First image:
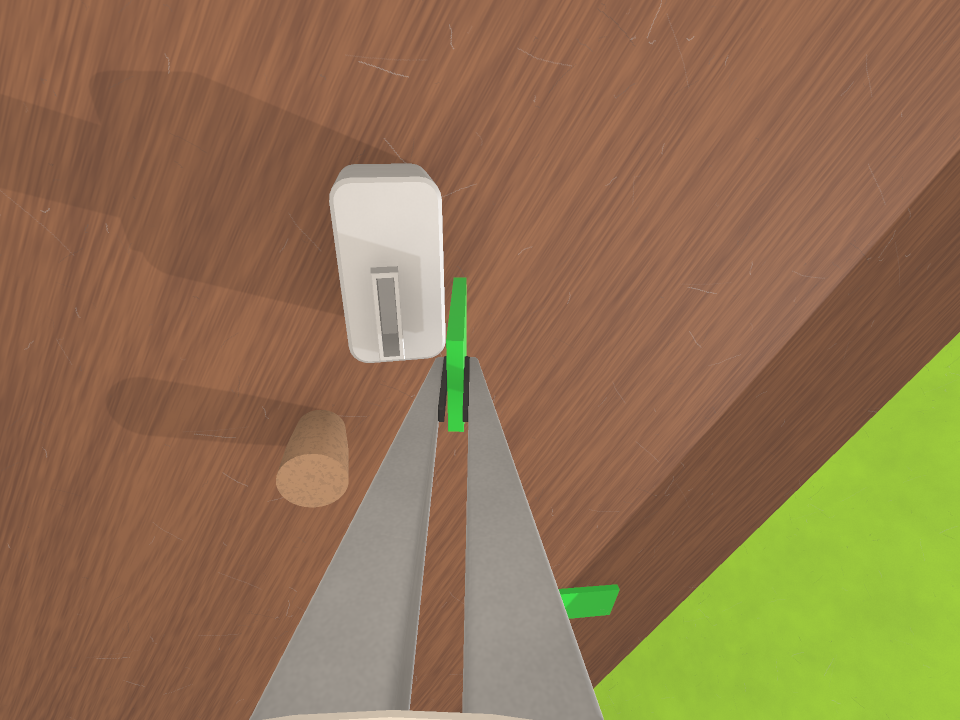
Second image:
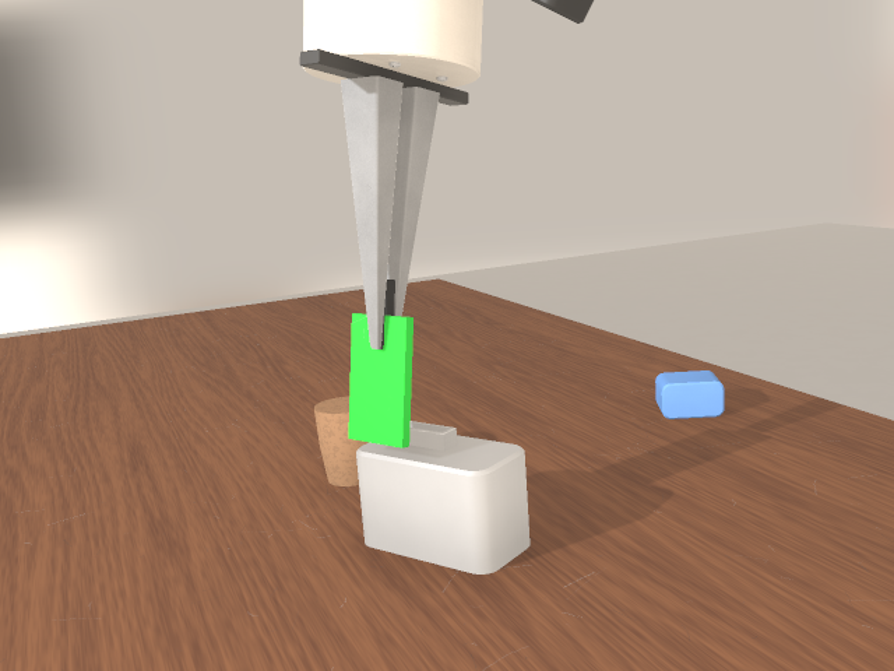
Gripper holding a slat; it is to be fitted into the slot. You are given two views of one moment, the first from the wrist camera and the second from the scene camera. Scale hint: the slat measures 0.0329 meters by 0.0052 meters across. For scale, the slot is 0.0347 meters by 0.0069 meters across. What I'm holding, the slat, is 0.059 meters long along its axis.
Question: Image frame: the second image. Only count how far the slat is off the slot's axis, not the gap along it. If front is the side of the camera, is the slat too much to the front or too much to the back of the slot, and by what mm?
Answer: Too much to the front, 22 mm.
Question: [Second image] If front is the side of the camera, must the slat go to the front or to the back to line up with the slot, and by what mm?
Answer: To the back, 22 mm.
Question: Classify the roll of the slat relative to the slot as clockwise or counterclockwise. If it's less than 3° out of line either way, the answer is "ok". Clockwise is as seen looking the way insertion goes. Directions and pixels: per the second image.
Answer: ok
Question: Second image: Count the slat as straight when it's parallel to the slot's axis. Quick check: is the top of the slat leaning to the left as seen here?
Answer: No.
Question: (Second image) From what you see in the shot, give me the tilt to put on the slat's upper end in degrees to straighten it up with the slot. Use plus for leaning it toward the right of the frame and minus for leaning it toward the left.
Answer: -7°
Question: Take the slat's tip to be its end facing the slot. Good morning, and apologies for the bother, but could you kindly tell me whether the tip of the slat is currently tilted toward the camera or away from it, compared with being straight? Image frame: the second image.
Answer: Toward
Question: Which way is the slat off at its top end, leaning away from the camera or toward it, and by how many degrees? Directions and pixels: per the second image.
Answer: Away from the camera, 8°
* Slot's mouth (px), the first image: [388, 318]
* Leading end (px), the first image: [460, 315]
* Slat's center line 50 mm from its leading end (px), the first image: [456, 374]
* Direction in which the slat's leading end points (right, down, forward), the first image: [-0.01, -0.48, 0.88]
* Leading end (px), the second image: [378, 442]
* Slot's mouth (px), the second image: [417, 425]
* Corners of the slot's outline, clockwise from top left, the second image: [386, 423], [394, 419], [450, 428], [442, 432]
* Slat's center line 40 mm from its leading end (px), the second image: [381, 357]
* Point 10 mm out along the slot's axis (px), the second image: [416, 406]
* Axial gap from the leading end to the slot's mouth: 1 mm
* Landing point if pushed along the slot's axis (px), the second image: [378, 443]
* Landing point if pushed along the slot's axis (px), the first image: [460, 314]
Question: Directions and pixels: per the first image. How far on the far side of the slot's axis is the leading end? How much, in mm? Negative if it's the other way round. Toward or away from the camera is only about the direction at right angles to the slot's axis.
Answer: 5
